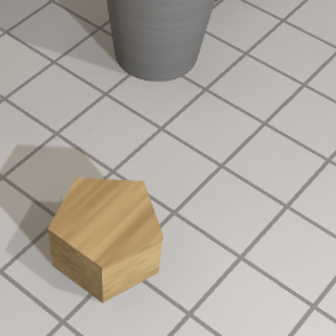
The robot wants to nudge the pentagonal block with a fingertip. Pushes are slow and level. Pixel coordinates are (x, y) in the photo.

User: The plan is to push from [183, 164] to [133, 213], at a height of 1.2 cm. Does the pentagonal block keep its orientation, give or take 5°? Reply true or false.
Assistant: true
